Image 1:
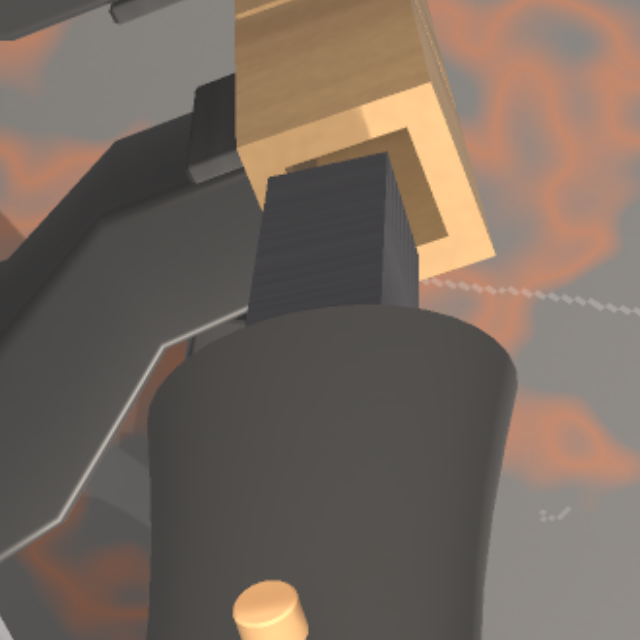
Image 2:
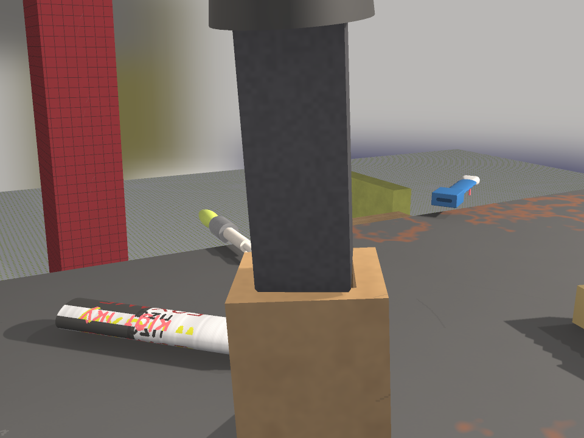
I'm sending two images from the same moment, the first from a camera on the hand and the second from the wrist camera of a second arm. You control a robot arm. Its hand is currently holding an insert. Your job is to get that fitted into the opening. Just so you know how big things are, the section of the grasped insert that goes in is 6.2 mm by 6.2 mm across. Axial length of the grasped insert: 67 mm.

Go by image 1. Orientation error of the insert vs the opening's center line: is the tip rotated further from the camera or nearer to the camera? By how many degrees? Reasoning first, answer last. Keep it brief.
Tip at [344, 214]
30 mm back along its center line: [312, 614]
If it were straight, that would be at [391, 590]
The difference has a component of 18.7 px further from the camera
At about 22.84 px/mm, that's 18.7 / 22.84 = 0.8 mm
Its tail end leans asin(0.8 / 30) = 2° that way, so its tip points nearer to the camera
Answer: Nearer, 2°
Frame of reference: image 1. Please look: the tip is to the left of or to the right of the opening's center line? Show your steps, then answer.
Tip at [344, 214], opening at [367, 202]
Gap along the axis ≈ 0.5 mm
Pushed straight in, it lands at [343, 209]
Its miss has a component of 24.2 px to the left
Scale that way ≈ 19.66 px/mm
Offset = 24.2 / 19.66 = 1.2 mm
Answer: Left
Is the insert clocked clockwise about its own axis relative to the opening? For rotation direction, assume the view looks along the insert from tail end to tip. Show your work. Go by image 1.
Across its tip, its midline runs from [285, 226] to [403, 201]
Matched to the opening, that would run from [287, 230] to [402, 197]
So it's rolled about 4° clockwise
Answer: Yes
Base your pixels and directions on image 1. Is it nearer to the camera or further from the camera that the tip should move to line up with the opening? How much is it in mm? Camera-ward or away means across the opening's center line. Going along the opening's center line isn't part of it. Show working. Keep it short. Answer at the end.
Image 1: tip at [344, 214], opening at [367, 202]
Image 2: tip at [306, 272], opening at [307, 272]
Let g be the gap along the axis, d the offset away from image 1's camera, and s the offset to the right in image 1
s ≈ -1.2 mm
In image 1 it looks 0.4 mm out along the axis: 0.45 g + 0.89 d + 0.01 s = 0.4
In image 2 it looks 0.0 mm out along the axis: 0.94 g - 0.09 d + 0.33 s = 0.0
Solving: g = 0.4 mm, d = 0.2 mm
Answer: Nearer, 0.2 mm
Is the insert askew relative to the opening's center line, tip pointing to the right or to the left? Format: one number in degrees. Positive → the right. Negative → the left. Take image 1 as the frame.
6
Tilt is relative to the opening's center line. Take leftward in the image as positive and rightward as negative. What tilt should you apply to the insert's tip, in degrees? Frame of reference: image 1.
6°
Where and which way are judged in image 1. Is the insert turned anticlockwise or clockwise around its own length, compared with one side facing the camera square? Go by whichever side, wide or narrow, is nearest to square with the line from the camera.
Anticlockwise
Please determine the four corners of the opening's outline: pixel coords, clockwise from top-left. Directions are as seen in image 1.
[284, 168], [406, 126], [448, 236], [328, 275]
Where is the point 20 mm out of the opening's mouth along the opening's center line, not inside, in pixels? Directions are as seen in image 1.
[399, 420]
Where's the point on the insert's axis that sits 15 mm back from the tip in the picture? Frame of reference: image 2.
[295, 47]
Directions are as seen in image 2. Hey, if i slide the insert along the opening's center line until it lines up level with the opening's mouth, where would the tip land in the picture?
[307, 278]
